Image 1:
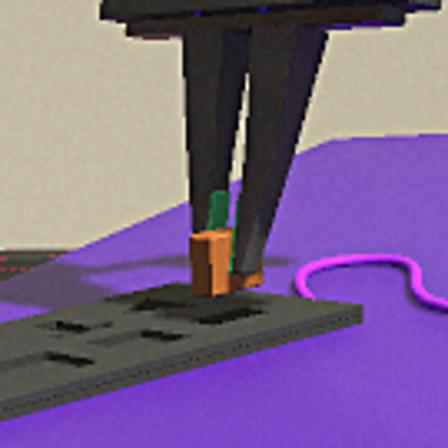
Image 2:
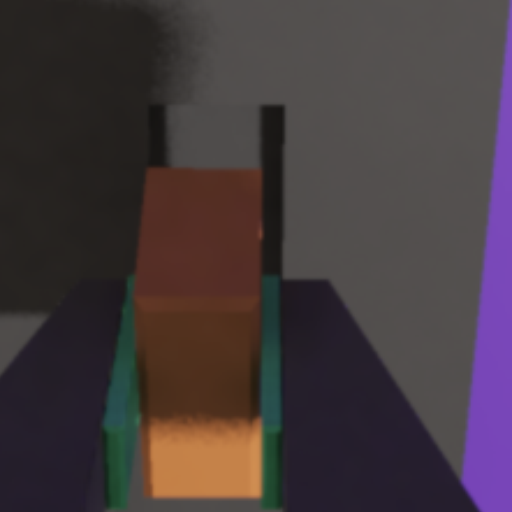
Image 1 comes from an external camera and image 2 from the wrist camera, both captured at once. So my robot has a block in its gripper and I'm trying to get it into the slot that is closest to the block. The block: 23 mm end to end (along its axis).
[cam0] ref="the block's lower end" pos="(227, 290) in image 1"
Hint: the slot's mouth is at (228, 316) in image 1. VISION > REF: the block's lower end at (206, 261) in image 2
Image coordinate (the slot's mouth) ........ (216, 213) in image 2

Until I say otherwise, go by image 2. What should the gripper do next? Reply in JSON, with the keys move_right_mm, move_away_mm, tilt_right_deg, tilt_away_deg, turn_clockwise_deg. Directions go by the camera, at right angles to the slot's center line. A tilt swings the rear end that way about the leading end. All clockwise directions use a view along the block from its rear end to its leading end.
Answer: {"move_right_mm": 0.9, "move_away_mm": 0.7, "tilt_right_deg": 0, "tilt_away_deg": 0, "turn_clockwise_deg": 0}
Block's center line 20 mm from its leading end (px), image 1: (225, 237)
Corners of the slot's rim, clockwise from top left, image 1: (186, 321), (242, 307), (270, 311), (213, 325)
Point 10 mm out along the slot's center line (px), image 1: (227, 290)
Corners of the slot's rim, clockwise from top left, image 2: (145, 104), (284, 104), (282, 313), (154, 313)
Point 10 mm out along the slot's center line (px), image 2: (214, 268)
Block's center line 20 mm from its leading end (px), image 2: (200, 389)
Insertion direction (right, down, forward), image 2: [-0.01, -0.55, 0.83]
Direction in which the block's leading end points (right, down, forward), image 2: [-0.01, -0.55, 0.83]
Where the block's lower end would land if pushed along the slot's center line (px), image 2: (209, 208)
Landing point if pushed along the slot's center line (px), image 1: (228, 315)
